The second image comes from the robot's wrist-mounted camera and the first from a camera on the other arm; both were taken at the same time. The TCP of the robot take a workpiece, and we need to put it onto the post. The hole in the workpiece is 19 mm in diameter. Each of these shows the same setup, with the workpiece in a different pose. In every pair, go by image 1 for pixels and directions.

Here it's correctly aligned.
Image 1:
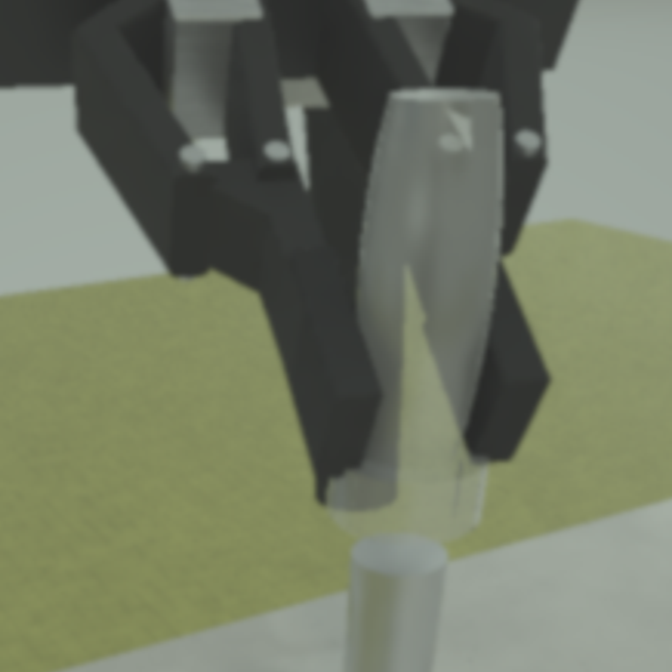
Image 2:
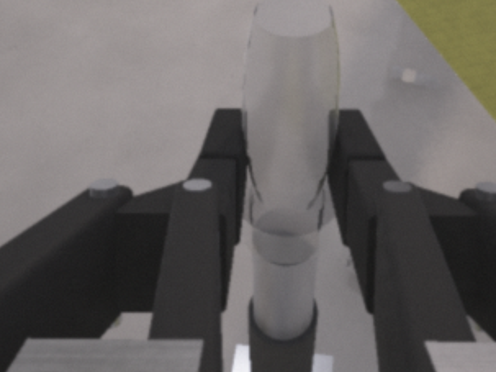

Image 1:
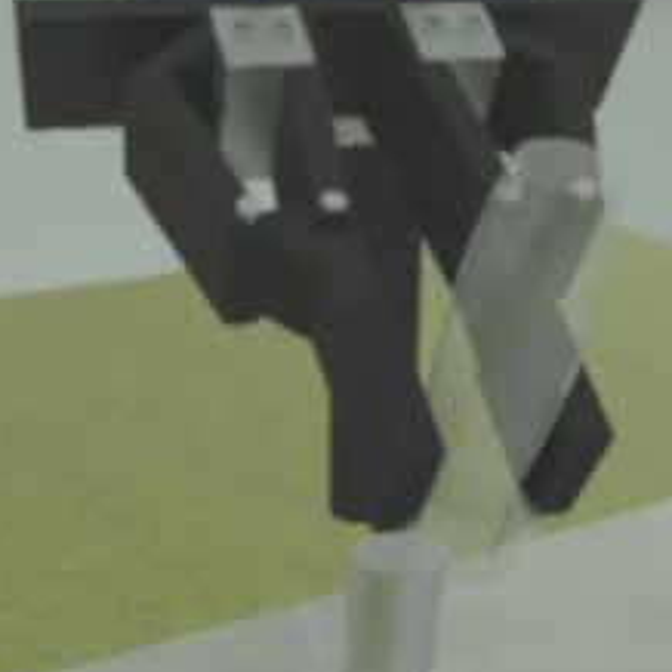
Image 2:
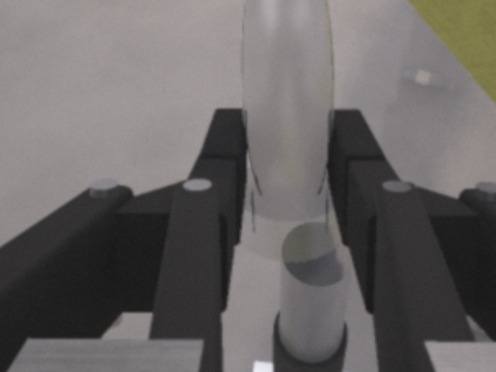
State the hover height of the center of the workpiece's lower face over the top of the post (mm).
4.9 mm

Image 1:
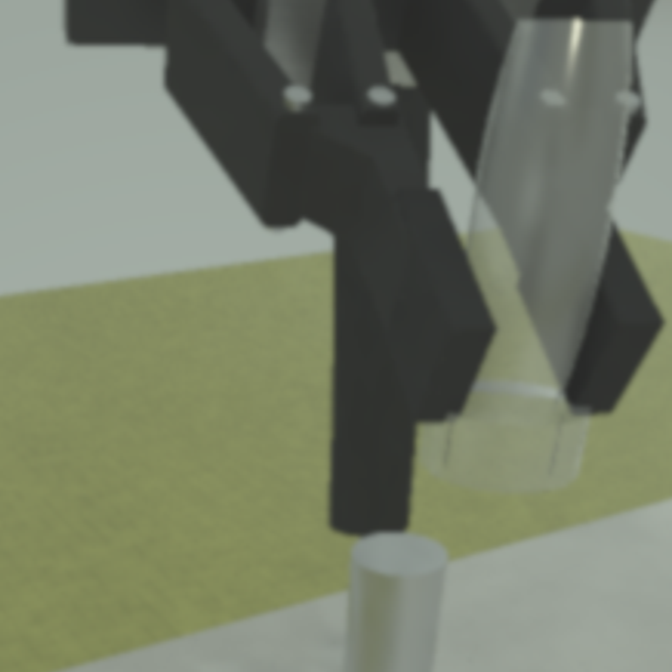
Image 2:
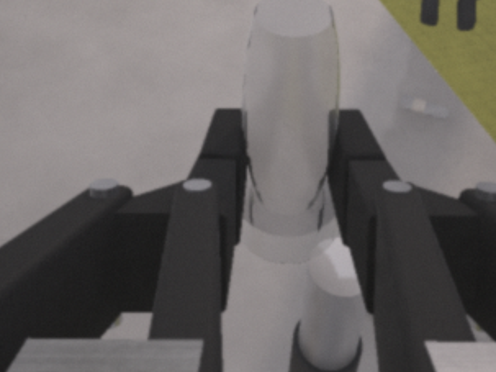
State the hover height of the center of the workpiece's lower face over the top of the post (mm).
16.5 mm

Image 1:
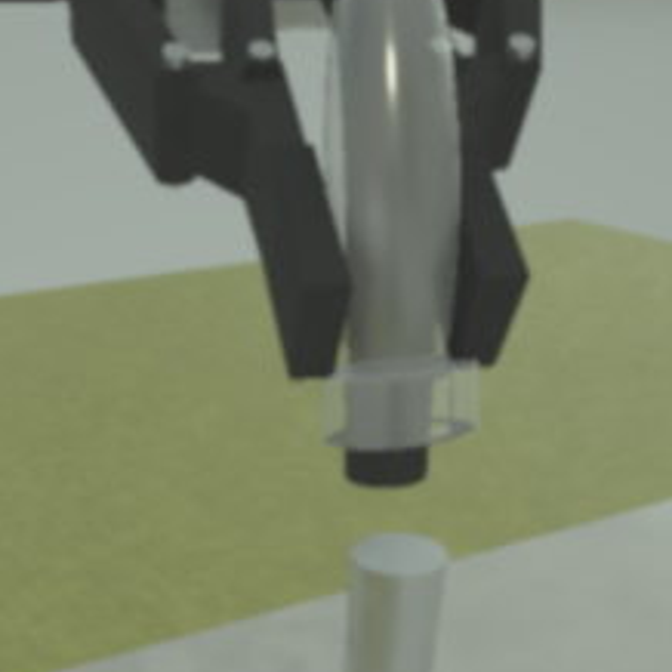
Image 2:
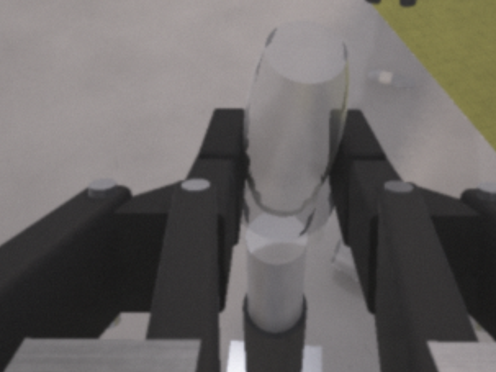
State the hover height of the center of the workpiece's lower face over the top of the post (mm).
21.0 mm

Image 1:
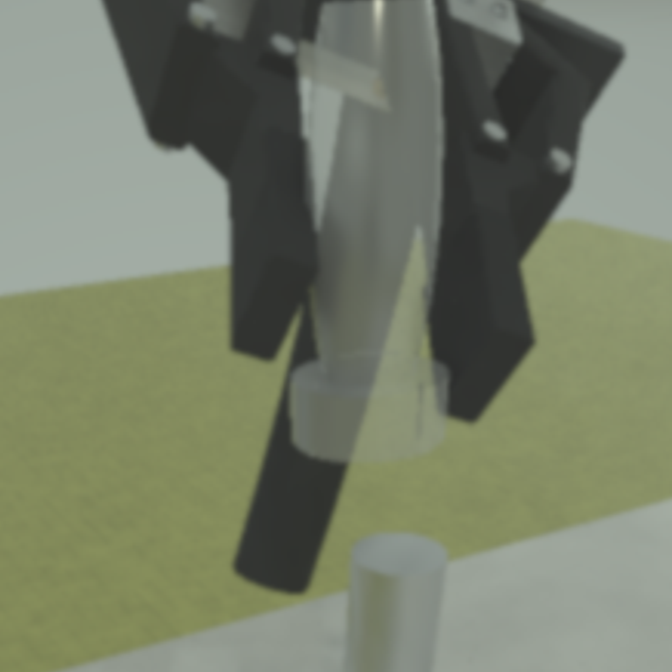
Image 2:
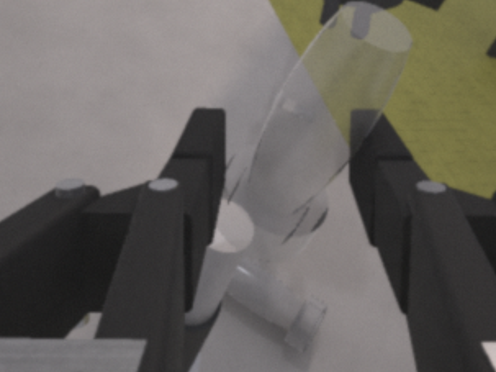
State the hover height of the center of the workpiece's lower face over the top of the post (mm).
19.3 mm
